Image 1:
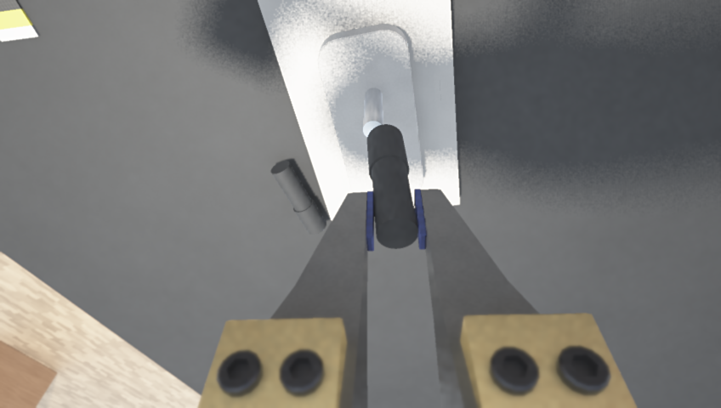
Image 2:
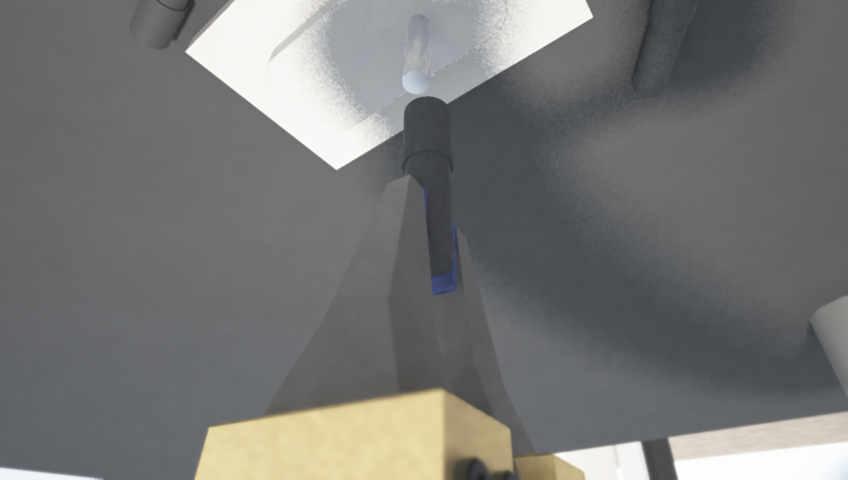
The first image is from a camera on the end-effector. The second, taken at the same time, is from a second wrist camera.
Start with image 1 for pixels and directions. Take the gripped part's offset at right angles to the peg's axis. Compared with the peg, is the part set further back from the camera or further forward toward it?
Further forward
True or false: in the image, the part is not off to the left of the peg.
True
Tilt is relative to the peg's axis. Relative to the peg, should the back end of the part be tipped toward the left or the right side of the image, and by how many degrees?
Toward the left side, 3 degrees
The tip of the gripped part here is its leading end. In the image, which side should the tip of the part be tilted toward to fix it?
Right
